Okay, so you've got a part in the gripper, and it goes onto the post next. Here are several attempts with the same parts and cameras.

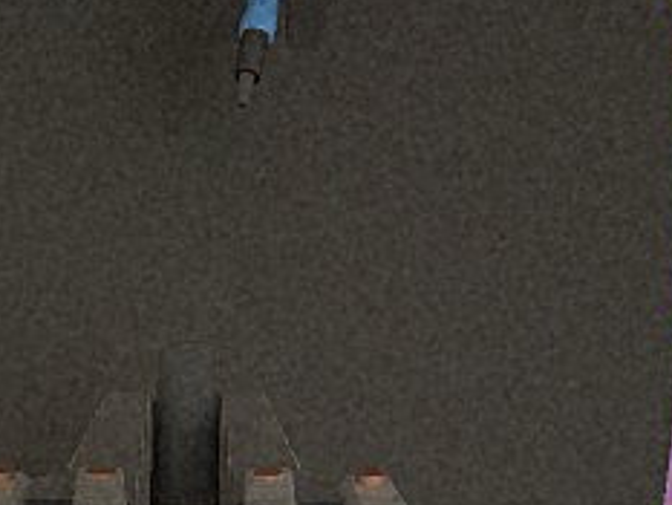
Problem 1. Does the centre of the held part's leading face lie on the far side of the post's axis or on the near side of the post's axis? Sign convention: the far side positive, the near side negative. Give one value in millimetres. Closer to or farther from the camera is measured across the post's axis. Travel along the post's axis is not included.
-3

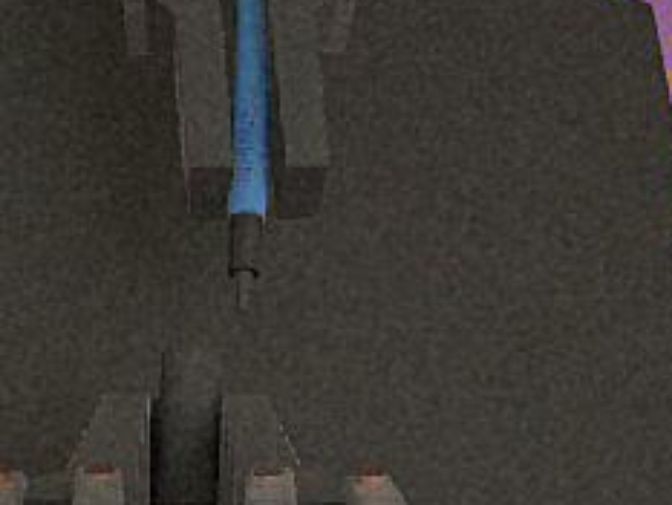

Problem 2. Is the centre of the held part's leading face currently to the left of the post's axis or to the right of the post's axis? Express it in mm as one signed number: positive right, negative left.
-10

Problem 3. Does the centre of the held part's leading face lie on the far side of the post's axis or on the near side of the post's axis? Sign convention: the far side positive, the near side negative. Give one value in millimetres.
-1

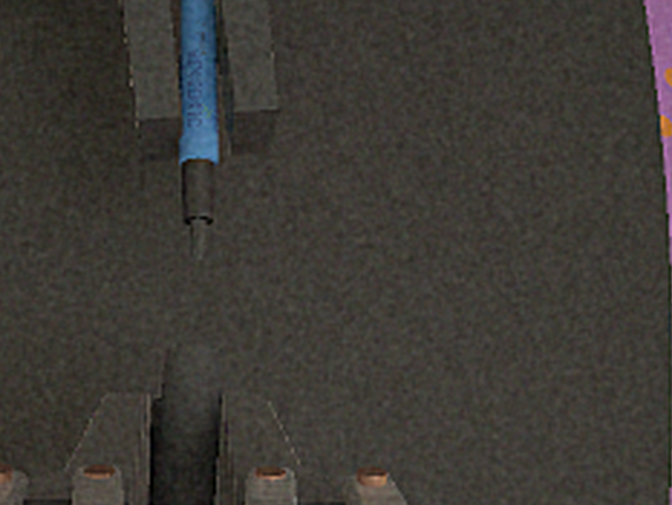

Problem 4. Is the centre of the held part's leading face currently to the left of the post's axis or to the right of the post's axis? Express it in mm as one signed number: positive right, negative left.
0

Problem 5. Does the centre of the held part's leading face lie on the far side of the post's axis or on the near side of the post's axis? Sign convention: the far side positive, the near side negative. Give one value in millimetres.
-1

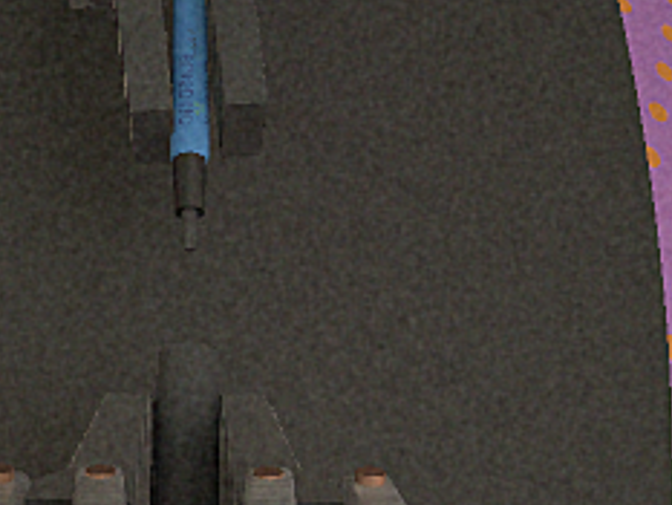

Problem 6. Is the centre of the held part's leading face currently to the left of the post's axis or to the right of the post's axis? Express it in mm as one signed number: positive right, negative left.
0

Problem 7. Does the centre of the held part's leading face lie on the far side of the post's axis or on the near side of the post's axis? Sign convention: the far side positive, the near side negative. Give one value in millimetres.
0

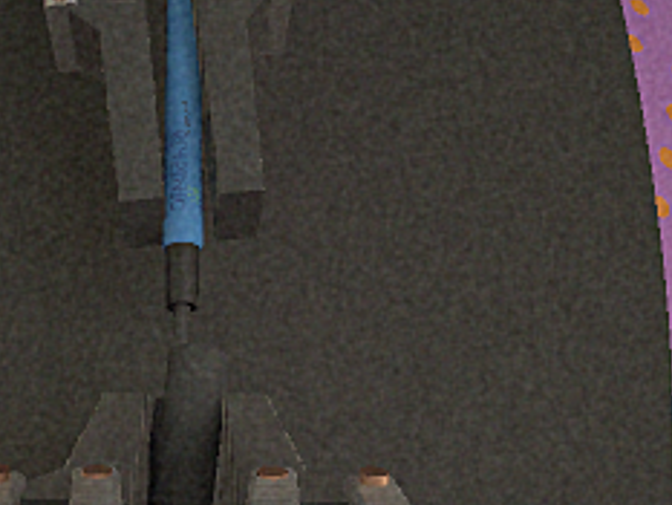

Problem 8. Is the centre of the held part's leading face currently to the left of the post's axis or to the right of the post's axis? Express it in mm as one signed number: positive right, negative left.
4

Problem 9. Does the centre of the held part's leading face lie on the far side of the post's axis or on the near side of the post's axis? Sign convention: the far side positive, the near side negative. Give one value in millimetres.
1

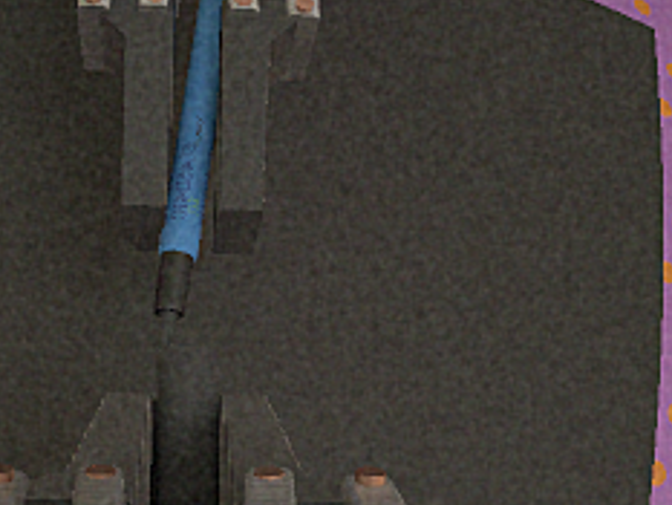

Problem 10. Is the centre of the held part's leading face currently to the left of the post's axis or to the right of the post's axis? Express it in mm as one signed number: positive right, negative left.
5

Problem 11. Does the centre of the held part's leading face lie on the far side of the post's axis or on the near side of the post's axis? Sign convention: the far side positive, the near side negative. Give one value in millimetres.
-6

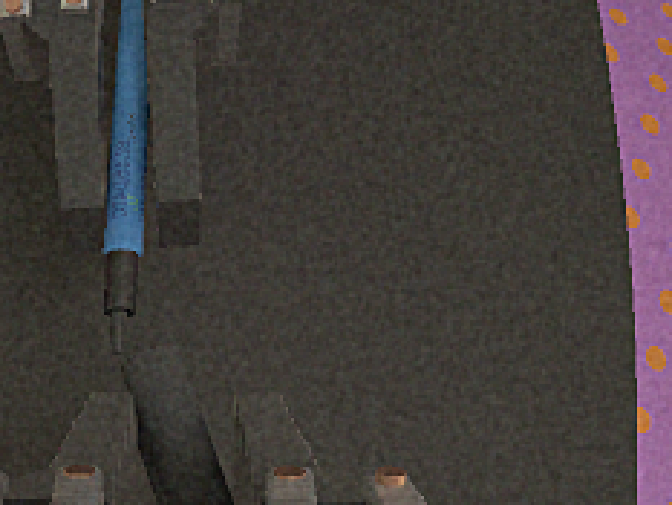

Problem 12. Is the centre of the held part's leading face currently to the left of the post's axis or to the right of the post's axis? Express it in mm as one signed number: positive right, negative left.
7

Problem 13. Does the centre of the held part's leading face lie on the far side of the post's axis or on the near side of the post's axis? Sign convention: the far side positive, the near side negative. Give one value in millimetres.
-5

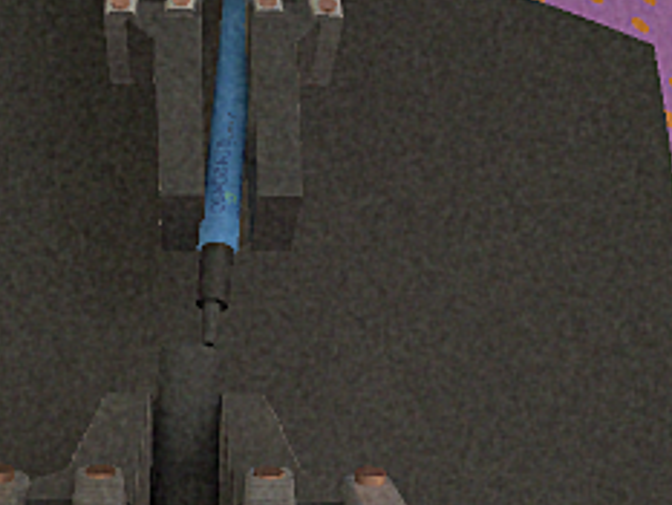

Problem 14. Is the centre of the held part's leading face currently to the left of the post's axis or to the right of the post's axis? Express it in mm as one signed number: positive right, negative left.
-4

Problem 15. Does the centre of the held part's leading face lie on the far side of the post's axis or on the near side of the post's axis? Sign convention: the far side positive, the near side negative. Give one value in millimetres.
0
